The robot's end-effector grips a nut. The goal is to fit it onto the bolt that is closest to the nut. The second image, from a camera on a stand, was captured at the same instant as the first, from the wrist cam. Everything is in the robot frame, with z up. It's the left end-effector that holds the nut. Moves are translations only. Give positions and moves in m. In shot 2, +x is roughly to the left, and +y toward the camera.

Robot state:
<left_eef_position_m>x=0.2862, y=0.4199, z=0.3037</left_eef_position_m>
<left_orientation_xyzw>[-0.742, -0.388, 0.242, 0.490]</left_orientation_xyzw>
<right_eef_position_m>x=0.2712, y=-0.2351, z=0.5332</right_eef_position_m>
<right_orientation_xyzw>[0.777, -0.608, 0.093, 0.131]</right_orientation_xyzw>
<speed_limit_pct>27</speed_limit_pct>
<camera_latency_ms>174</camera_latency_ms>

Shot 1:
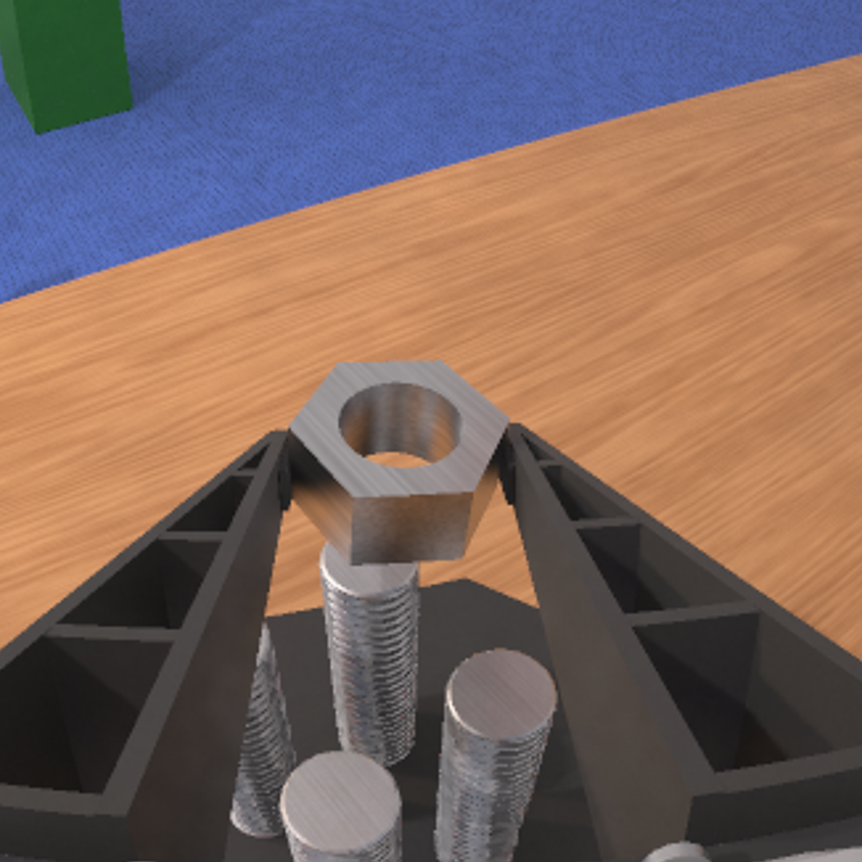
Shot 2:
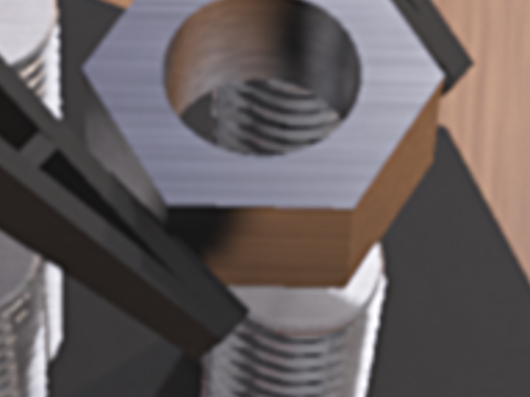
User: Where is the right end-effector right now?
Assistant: x=0.2712, y=-0.2351, z=0.5332

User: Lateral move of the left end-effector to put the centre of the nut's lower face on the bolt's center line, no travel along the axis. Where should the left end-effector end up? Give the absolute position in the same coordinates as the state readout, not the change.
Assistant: x=0.2804, y=0.4180, z=0.3037
